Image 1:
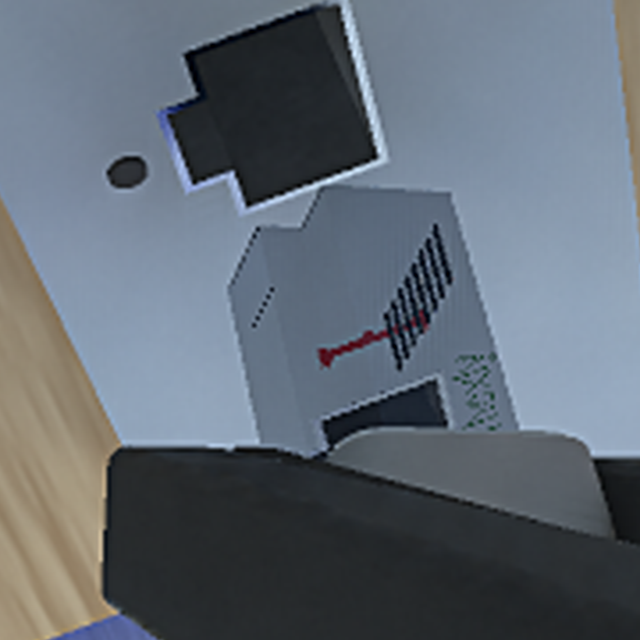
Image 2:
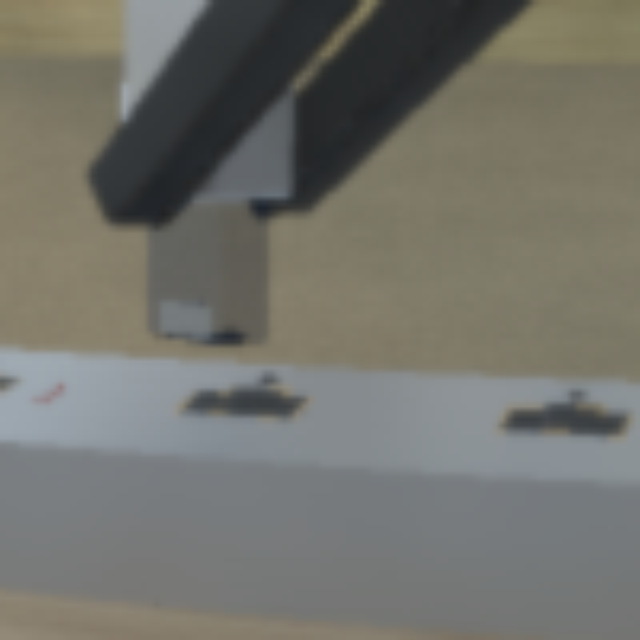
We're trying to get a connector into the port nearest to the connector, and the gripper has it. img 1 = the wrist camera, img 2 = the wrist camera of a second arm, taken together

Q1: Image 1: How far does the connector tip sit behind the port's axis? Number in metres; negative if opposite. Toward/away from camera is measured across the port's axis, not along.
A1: 0.0039
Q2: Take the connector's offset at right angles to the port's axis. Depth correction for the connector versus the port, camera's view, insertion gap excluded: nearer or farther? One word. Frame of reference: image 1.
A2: nearer
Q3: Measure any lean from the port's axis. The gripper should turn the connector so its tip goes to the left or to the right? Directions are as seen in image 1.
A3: So the tip goes to the left.
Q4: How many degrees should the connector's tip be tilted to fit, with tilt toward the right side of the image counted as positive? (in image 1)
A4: -6.7°
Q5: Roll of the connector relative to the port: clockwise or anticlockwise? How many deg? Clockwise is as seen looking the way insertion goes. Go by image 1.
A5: 29.1° clockwise
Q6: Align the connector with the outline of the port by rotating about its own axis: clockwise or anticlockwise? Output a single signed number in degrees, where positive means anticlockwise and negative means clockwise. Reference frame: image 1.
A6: 29.1
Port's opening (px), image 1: [290, 109]
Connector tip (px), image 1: [346, 260]
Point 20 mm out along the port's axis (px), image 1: [422, 426]
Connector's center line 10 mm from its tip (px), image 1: [388, 427]
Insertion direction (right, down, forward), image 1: [-0.29, -0.74, 0.61]
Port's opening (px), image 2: [244, 404]
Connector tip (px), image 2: [207, 337]
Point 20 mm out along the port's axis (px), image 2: [237, 218]
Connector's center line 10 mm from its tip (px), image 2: [206, 243]
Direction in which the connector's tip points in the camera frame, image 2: [-0.02, 1.00, 0.07]
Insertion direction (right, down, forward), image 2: [0.00, 0.98, 0.19]
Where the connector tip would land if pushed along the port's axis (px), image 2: [210, 402]
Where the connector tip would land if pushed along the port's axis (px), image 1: [303, 156]
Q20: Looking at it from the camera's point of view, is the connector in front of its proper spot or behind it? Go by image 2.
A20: behind
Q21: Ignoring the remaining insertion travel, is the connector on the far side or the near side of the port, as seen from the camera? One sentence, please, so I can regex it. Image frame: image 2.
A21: It is on the far side.
